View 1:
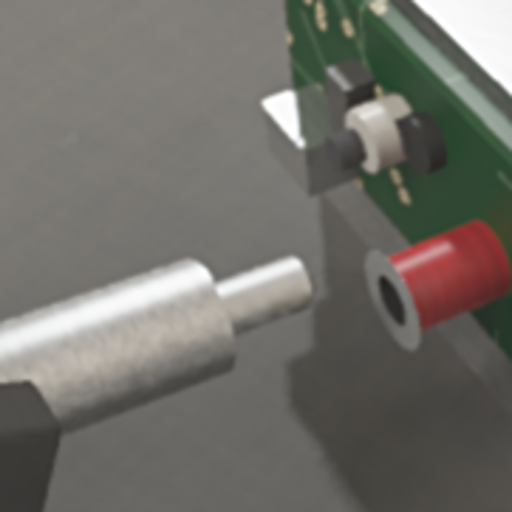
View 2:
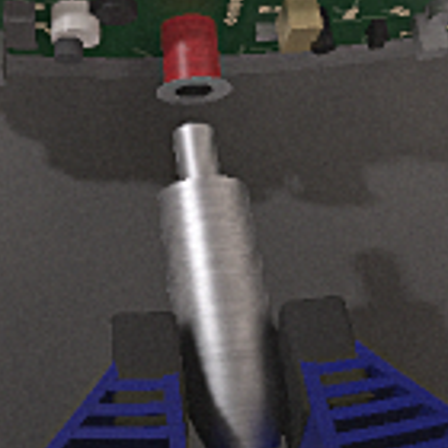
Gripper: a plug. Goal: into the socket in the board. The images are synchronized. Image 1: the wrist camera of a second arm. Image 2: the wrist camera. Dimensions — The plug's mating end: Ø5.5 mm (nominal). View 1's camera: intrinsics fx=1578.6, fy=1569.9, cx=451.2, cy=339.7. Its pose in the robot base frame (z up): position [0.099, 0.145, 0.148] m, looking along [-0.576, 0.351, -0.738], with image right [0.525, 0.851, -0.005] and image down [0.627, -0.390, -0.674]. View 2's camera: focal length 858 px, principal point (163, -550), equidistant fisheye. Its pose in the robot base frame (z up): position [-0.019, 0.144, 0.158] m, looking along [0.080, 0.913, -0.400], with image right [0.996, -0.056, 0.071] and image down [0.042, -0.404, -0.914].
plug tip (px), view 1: (305, 280)
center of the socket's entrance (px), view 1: (392, 300)
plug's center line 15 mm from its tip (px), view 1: (169, 330)
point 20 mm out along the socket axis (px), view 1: (219, 376)
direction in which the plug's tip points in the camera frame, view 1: [0.83, -0.34, 0.45]
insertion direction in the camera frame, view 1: [0.85, -0.39, 0.35]
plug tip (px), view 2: (192, 127)
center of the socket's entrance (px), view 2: (194, 90)
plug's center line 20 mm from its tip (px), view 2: (211, 249)
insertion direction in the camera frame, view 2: [-0.06, -0.40, 0.91]
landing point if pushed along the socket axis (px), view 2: (187, 75)
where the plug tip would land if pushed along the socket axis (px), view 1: (382, 247)
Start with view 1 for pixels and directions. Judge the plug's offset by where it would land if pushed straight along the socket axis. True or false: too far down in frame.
False
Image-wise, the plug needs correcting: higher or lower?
Lower
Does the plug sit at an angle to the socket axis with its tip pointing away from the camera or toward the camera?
away
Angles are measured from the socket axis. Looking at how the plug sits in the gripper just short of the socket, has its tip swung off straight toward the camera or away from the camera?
Its tip has swung 6.1° away from the camera.
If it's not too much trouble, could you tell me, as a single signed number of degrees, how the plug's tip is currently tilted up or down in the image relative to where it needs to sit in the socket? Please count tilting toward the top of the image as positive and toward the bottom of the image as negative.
-2.7°
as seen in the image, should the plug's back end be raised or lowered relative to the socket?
it should be lowered.
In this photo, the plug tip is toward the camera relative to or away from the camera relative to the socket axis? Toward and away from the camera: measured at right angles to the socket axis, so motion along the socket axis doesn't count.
toward
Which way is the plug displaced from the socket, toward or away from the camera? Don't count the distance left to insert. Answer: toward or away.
toward
